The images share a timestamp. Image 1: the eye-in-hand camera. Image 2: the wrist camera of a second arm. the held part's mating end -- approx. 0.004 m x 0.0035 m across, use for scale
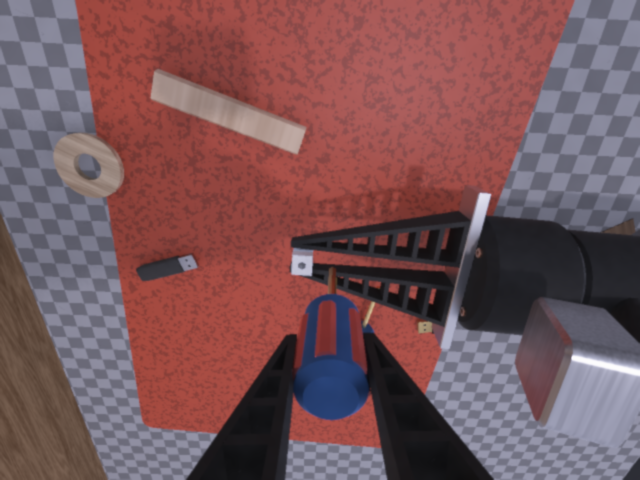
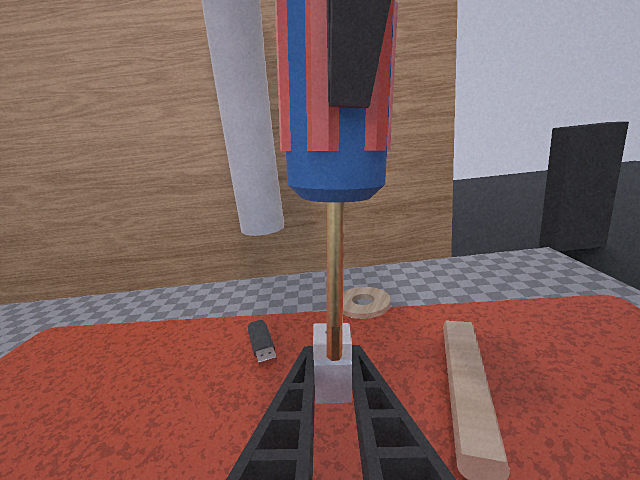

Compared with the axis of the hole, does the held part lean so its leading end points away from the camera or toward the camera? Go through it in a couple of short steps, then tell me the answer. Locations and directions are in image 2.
If it were straight, the held part would be seen about 52° from end-on
It's seen about 54° from end-on
Its tail end leans 54 - 52 = 2° away from the camera, so its leading end points toward the camera
Final answer: Toward

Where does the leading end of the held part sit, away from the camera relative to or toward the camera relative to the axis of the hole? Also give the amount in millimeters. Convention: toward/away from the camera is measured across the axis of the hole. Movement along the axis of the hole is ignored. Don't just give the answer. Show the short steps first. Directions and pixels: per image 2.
Image 2: leading end at (334,357), hole at (331,332)
Image 1: leading end at (332,270), hole at (301,265)
Let g be the gap along the axis, d the offset away from image 2's camera, and s the offset to the right in image 2
s ≈ 0.5 mm
In image 2 it looks -6.2 mm out along the axis: 0.83 g + 0.56 d = -6.2
In image 1 it looks 16.0 mm across the axis (right is positive): -1.0 d - 0.05 s = 16.0
Solving: g = 3.3 mm, d = -16.0 mm
Final answer: 16.0 mm toward

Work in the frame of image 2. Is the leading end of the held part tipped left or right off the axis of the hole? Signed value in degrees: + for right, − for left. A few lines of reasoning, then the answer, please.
Leading end at (334,357)
50 mm back along its center line: (336,157)
If it were straight, that would be at (329,158)
The difference has a component of 6.3 px right
At about 4.7 px/mm, that's 6.3 / 4.7 = 1.3 mm
Its tail end leans asin(1.3 / 50) = 1° that way, so its leading end points left
Final answer: -1

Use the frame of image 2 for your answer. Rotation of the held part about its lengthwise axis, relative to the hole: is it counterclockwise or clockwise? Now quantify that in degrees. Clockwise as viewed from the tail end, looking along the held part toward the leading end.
Unclear from this view: somewhere between 2 degrees clockwise and 29 degrees counterclockwise. A closer look or another angle would help.
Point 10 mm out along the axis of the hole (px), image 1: (300,274)
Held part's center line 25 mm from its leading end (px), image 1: (332,293)
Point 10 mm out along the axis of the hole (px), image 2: (331,303)
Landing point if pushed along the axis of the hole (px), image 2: (334,367)
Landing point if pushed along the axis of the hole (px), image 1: (332,267)

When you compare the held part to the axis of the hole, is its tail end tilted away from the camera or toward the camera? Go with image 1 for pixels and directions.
Toward

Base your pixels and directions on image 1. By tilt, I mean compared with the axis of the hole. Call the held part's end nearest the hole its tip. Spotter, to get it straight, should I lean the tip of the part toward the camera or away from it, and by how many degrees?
Toward the camera, 2°
